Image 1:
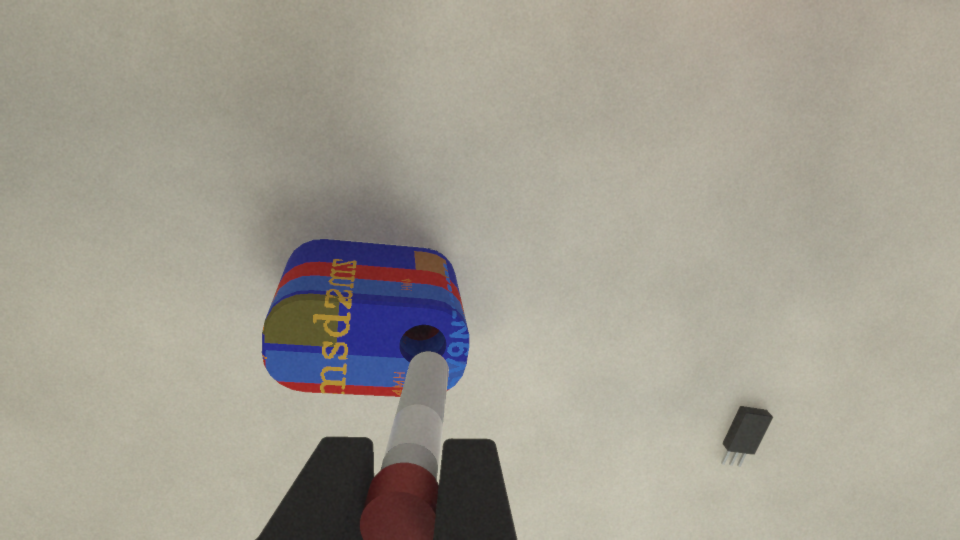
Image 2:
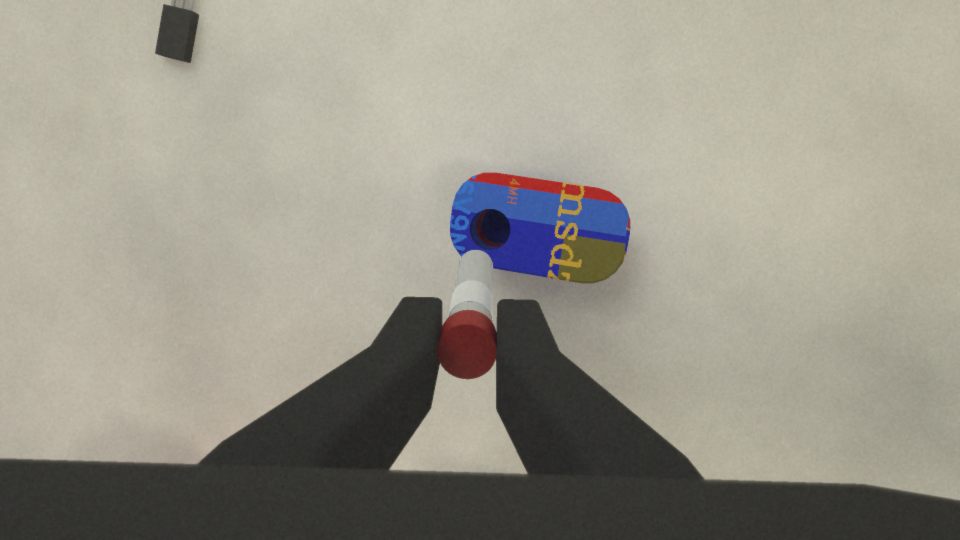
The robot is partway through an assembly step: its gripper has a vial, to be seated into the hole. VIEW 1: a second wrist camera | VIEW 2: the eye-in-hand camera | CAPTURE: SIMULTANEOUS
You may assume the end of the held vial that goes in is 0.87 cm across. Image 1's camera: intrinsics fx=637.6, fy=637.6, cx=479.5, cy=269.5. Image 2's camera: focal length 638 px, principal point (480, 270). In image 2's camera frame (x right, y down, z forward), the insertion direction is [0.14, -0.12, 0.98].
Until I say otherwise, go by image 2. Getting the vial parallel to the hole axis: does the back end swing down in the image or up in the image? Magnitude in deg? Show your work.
Leading end at (475, 265)
50 mm back along its center line: (467, 341)
If it were straight, that would be at (433, 295)
The difference has a component of 46.9 px down in the image
At about 5.44 px/mm, that's 46.9 / 5.44 = 8.6 mm
Its back end leans asin(8.6 / 50) = 10° that way, so its leading end points up in the image
So: 10 deg up
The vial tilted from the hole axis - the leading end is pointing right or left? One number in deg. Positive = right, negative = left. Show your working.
Leading end at (475, 265)
50 mm back along its center line: (467, 341)
If it were straight, that would be at (433, 295)
The difference has a component of 32.7 px right
At about 5.44 px/mm, that's 32.7 / 5.44 = 6.0 mm
Its back end leans asin(6.0 / 50) = 7° that way, so its leading end points left
So: -7
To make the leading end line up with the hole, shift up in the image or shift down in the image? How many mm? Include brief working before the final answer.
Leading end at (475, 265), hole at (489, 229)
Gap along the axis ≈ 23.8 mm
Pushed straight in, it lands at (488, 256)
Its miss has a component of 27.1 px down in the image
Scale that way ≈ 3.41 px/mm
Offset = 27.1 / 3.41 = 7.9 mm
So: 7.9 mm up
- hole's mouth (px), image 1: (422, 345)
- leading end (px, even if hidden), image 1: (428, 368)
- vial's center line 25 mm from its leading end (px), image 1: (418, 422)
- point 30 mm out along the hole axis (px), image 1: (429, 416)
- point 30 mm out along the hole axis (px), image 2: (474, 235)
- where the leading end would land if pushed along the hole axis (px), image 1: (423, 317)
